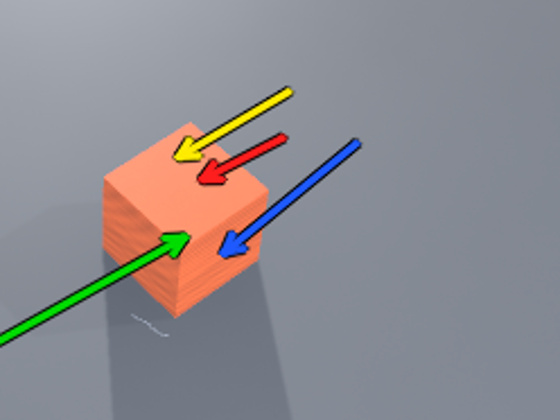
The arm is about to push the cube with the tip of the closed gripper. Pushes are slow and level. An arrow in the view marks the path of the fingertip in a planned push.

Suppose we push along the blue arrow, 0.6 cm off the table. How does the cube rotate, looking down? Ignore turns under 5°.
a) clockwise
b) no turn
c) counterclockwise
a
